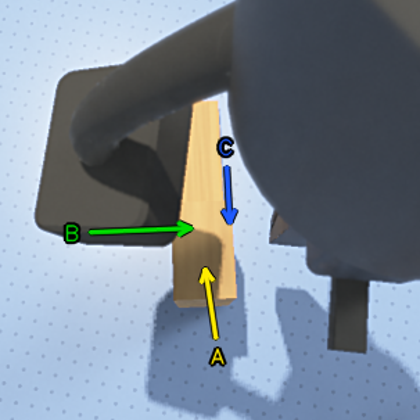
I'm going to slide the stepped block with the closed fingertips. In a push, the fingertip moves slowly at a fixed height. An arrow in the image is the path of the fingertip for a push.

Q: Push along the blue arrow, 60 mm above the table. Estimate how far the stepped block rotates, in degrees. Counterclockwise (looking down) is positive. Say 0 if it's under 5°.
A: -10
